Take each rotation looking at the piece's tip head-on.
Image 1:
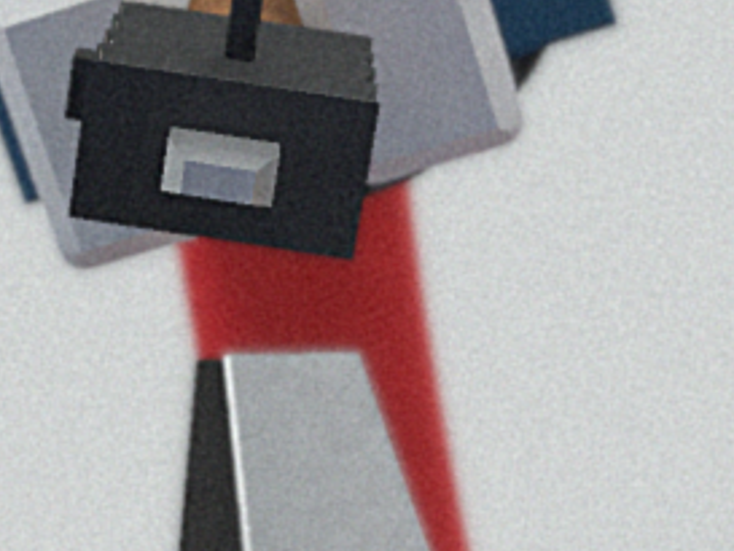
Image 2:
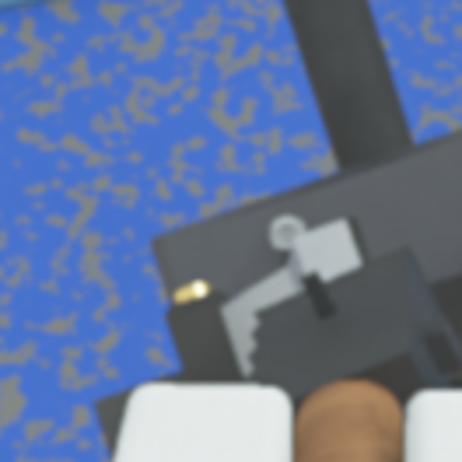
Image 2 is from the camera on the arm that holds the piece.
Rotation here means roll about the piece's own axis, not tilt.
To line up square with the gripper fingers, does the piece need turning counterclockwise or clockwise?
Counterclockwise
